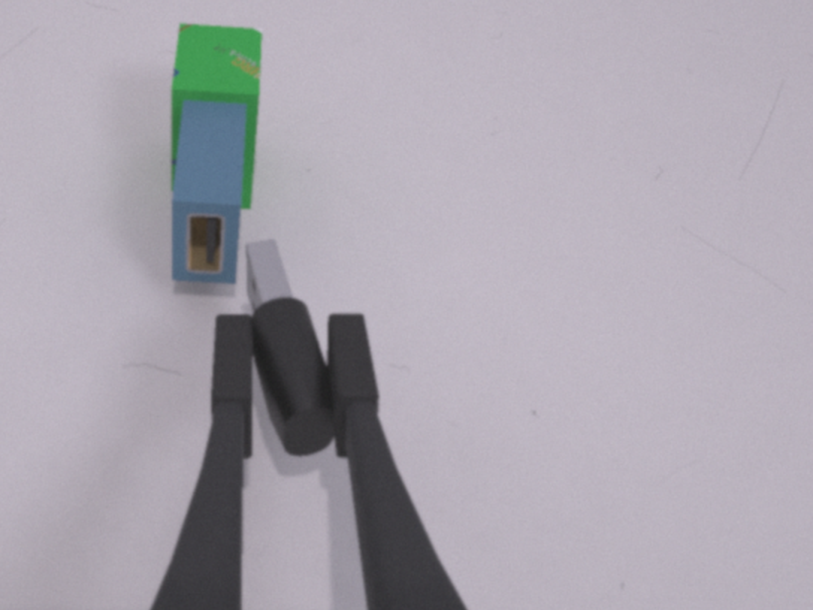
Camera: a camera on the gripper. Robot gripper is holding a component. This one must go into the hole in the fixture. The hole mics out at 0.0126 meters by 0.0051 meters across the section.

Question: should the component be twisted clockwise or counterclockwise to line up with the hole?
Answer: clockwise
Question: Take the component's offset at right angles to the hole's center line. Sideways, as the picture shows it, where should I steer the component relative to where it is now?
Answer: Further left
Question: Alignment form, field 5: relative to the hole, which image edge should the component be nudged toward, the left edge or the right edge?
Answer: Left edge
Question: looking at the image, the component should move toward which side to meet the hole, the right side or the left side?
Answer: the left side
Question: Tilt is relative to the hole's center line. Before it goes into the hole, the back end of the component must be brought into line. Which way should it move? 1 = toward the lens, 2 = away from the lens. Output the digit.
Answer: 1
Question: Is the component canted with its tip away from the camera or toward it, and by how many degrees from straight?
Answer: Tip toward the camera, 2°
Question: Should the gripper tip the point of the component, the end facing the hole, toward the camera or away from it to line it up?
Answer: Away from it
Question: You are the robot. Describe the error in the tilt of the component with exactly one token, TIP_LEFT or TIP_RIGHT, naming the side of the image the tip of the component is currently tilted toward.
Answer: TIP_LEFT
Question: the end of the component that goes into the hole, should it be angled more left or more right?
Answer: right
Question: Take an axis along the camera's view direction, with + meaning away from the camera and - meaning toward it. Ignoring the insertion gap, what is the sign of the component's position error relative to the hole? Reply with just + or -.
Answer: -
